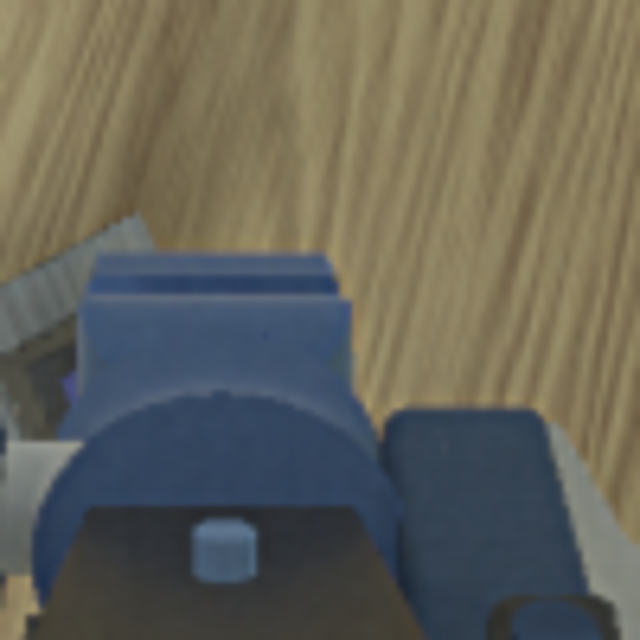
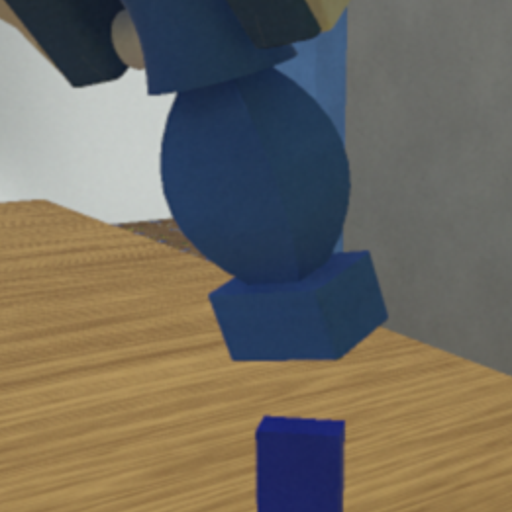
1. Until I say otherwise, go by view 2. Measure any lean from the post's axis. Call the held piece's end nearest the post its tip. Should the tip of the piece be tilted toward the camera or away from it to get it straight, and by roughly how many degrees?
Toward the camera, 3°
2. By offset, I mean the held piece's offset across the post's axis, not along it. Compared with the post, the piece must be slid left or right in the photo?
Left
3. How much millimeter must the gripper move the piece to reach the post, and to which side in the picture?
1.3 mm to the left
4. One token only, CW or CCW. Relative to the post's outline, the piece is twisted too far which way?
CW
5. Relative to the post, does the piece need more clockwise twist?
No.
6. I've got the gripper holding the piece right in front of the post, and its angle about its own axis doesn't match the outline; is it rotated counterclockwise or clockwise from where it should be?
It's rotated 27° clockwise from where it should be.
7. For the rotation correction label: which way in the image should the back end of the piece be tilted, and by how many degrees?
Right, 18°
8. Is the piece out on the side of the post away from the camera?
Yes
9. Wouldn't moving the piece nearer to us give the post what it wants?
Yes
